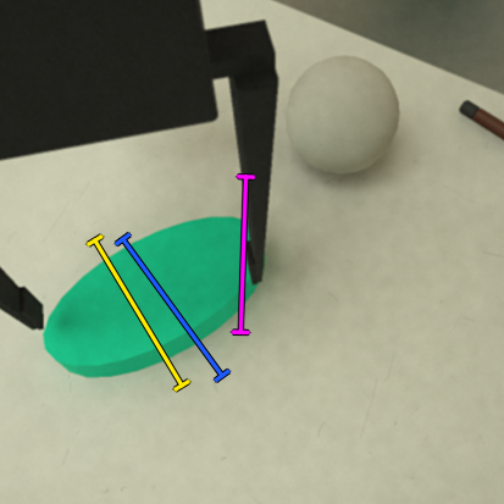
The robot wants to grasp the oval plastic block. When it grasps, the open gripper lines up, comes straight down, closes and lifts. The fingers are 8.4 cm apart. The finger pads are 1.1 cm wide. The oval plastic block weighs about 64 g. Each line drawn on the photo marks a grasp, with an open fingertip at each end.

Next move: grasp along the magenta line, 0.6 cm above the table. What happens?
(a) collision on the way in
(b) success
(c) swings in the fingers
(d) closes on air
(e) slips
e
